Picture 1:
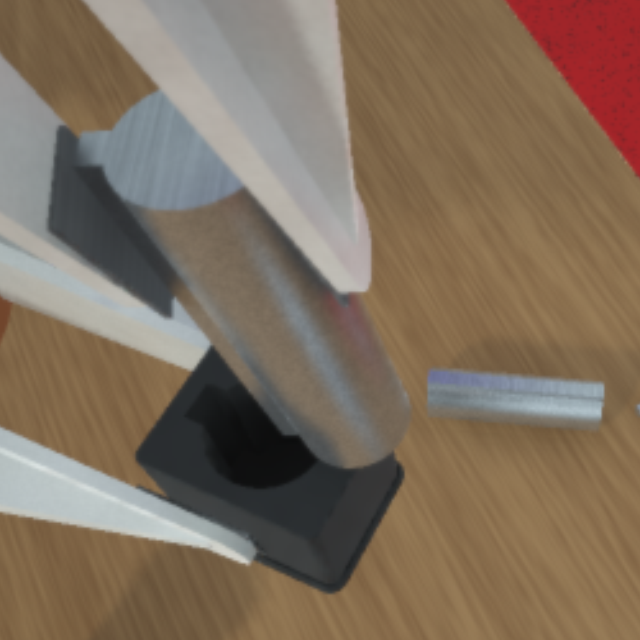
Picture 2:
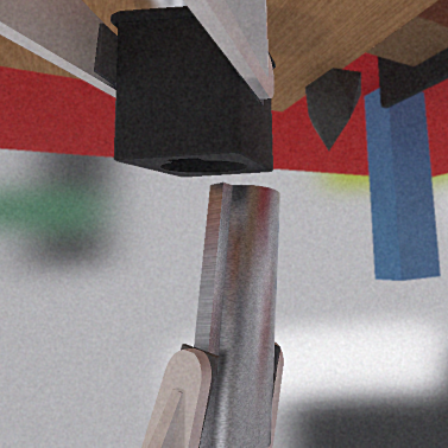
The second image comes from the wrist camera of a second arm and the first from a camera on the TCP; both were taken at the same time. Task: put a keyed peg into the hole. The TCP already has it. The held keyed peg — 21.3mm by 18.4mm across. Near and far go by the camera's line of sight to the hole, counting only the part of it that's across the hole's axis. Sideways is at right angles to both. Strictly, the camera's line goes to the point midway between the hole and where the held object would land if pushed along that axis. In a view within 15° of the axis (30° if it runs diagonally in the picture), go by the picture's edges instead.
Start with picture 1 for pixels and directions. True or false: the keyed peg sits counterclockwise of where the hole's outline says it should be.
True.
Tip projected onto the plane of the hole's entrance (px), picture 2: (247, 172)
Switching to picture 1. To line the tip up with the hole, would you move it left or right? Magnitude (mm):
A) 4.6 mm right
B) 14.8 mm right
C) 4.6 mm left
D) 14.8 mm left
D
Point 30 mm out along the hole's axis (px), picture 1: (227, 346)
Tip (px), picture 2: (248, 193)
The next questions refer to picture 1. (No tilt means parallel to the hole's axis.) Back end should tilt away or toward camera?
toward
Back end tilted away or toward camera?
away
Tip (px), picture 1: (356, 418)
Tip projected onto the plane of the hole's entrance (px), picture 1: (359, 432)
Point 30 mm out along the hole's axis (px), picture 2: (205, 287)
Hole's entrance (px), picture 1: (265, 431)
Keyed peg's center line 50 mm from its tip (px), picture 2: (235, 388)
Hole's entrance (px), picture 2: (205, 167)
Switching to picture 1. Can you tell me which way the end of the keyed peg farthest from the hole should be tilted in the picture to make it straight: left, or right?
Right
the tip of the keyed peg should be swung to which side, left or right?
left
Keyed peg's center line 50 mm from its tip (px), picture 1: (238, 219)
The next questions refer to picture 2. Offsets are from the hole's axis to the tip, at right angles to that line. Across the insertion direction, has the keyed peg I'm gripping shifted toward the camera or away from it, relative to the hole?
It has shifted away from the camera.
